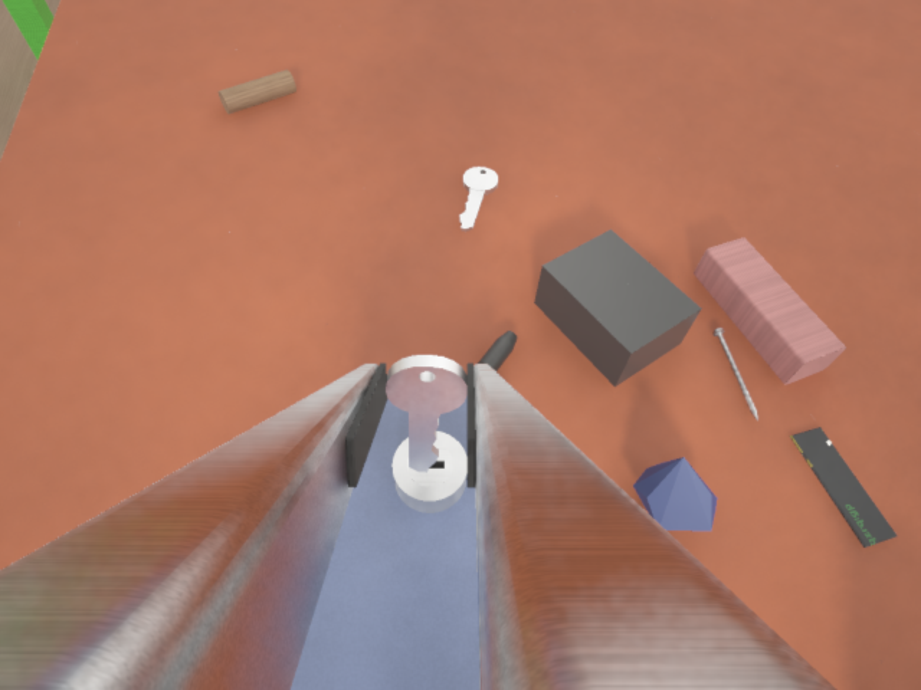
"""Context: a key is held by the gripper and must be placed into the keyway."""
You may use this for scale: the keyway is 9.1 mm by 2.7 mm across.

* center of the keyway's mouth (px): [430, 464]
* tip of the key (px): [423, 468]
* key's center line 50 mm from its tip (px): [427, 365]
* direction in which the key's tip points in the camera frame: [-0.08, 0.65, 0.76]
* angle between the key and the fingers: 58°
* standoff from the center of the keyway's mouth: 7 mm
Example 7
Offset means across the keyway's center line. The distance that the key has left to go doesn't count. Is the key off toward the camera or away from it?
toward
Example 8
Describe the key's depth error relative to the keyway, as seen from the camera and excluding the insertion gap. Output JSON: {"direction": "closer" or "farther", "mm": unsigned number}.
{"direction": "closer", "mm": 4}
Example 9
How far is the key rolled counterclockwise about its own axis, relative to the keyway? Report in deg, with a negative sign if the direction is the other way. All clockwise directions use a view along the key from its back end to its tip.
0
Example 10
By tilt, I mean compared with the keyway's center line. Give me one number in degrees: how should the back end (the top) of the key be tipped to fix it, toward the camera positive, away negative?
+6°
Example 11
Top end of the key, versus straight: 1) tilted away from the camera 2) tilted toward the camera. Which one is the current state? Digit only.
1
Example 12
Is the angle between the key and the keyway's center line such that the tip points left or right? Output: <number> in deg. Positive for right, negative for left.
-3
